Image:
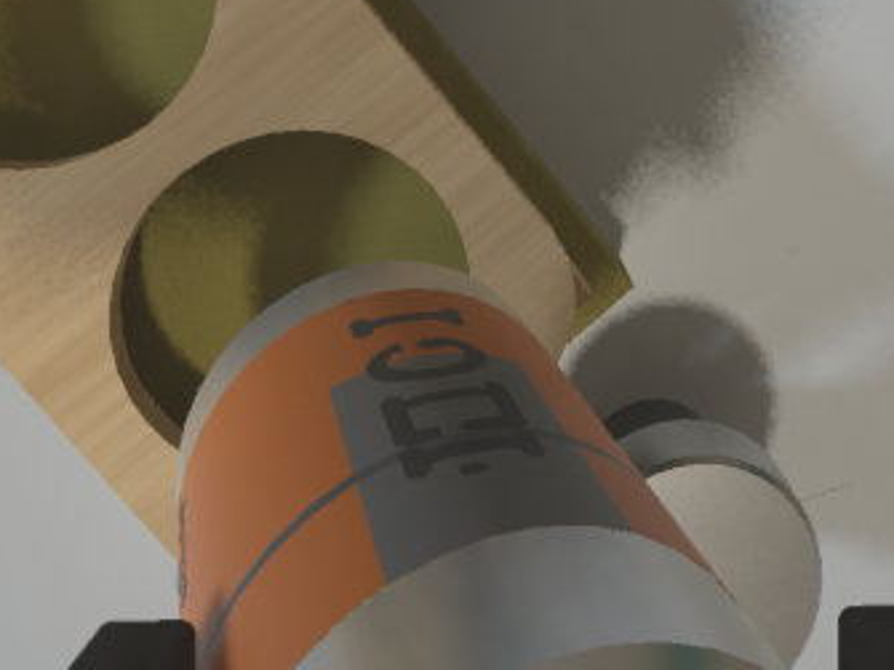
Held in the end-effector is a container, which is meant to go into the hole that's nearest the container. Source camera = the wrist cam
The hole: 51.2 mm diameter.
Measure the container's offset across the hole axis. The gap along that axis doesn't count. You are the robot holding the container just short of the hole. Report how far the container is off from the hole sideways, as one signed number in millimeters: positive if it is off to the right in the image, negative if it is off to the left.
+14.9 mm
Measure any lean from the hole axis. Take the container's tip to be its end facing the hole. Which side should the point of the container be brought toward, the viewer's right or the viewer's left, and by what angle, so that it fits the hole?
The viewer's right, 12°
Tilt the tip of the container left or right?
Right
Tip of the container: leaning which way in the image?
Left
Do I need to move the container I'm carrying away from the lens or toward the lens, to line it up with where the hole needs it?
I need to move it toward the lens.
